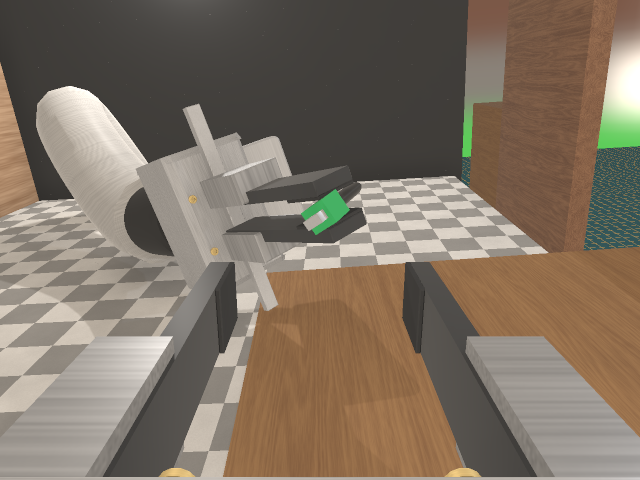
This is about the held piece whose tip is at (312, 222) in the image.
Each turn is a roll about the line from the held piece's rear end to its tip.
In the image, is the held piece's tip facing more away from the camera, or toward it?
Toward

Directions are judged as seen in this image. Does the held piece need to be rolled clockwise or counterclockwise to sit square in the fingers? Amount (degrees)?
17.9° clockwise

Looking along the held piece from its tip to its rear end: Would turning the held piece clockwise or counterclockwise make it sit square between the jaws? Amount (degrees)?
17.9° clockwise

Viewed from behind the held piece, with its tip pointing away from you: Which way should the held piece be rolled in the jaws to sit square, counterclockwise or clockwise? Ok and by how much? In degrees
17.9° counterclockwise
